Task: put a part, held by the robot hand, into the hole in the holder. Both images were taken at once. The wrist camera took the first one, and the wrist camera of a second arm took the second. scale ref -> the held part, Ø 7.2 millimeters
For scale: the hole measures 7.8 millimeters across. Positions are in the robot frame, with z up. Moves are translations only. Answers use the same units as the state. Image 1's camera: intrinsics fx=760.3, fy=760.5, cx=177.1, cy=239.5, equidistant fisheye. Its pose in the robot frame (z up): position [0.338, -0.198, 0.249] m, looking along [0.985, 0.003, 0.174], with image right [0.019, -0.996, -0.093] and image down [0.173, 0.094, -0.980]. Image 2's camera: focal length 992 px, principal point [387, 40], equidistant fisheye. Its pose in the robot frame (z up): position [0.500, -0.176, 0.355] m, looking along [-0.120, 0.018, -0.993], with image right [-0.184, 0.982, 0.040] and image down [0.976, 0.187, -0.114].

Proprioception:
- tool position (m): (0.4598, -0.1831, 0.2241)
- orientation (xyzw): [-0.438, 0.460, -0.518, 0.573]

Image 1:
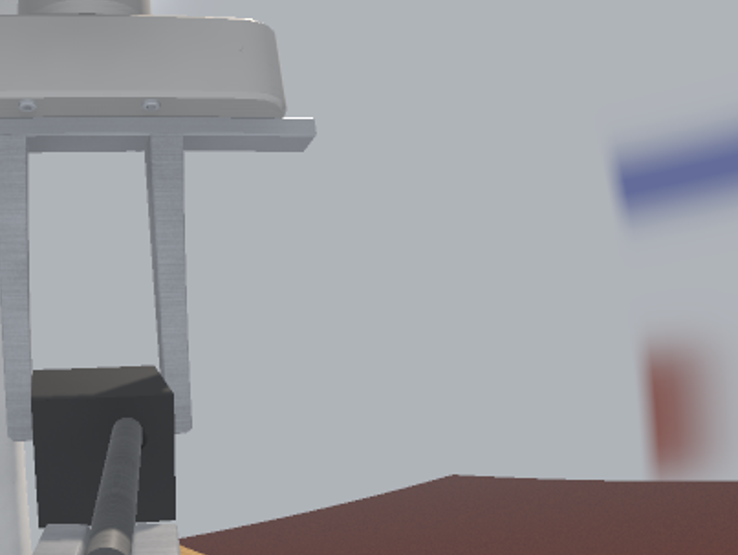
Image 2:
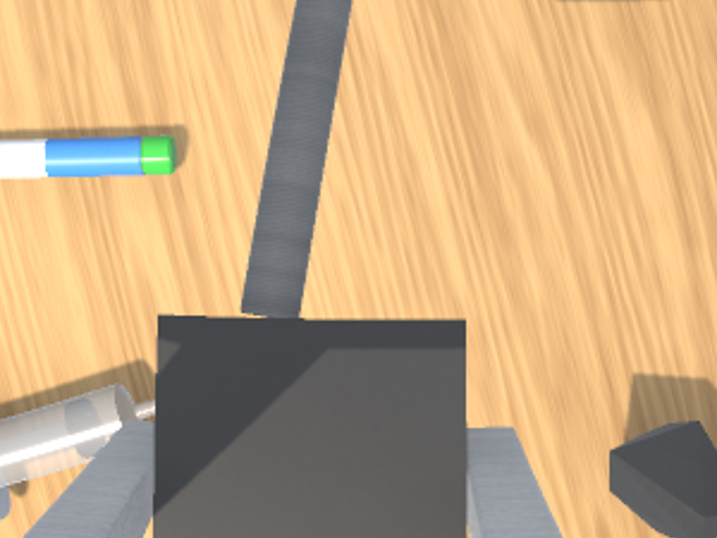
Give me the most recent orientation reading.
[-0.438, 0.460, -0.518, 0.573]
